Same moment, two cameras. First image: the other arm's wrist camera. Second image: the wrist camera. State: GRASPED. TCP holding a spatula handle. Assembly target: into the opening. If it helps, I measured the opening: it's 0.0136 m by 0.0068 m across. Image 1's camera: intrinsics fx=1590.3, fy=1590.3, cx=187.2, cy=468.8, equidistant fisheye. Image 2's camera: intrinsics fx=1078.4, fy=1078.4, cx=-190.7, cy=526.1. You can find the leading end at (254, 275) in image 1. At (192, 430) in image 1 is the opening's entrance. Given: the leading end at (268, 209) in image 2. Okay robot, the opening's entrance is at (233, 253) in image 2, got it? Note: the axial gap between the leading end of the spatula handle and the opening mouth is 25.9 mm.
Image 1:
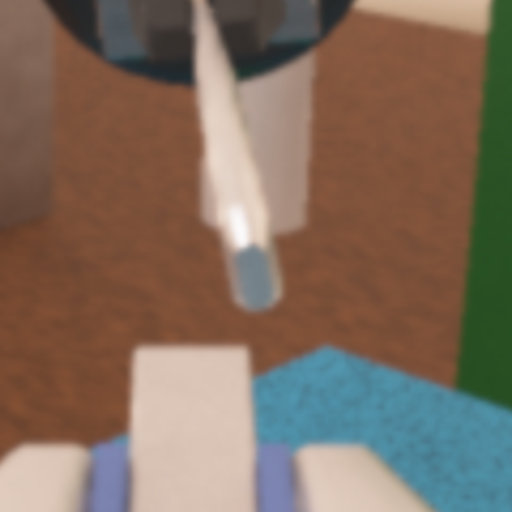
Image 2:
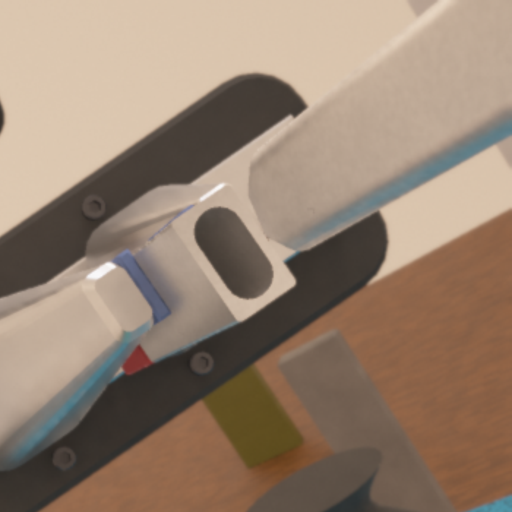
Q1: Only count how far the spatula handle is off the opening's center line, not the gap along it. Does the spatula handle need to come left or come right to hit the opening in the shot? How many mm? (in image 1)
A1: Left, 6.3 mm
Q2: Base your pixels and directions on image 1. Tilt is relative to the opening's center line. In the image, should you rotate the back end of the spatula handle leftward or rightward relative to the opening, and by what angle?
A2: Rightward, 2.7°
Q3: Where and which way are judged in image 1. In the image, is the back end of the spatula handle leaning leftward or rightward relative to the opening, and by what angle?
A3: Leftward, 2.7°
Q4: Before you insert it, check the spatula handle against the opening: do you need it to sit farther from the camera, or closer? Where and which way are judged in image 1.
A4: Farther
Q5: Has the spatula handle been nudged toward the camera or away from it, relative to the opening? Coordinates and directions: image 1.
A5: Toward it
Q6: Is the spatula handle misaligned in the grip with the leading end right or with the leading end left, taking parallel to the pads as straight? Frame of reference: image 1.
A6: Right
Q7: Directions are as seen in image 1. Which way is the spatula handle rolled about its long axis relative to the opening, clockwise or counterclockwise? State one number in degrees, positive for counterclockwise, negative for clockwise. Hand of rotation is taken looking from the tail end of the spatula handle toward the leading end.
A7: -11.4
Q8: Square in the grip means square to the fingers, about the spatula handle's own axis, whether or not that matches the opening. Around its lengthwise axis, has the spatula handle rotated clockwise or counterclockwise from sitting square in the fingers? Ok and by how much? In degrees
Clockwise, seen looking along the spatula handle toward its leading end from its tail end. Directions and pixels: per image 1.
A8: Clockwise, 5.0 deg
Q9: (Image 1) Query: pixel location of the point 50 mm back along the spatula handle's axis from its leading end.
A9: (221, 105)
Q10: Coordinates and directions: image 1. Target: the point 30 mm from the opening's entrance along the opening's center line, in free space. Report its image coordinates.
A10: (191, 276)
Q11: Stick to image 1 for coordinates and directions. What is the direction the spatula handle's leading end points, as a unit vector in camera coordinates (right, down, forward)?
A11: [0.05, 0.54, -0.84]
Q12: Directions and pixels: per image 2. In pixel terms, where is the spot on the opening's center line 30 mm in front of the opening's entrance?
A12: (344, 181)
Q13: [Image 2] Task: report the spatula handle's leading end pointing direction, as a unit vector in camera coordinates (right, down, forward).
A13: [-0.04, 0.02, 1.00]
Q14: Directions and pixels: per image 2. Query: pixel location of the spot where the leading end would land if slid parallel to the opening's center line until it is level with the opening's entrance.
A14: (186, 266)
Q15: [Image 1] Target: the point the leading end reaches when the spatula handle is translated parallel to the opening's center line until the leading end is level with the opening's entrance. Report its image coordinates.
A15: (265, 409)
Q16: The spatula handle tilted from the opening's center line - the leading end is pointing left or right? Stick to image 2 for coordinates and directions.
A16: Left
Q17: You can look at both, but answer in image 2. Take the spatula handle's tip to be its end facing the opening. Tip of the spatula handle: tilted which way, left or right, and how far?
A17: 2.3° to the left
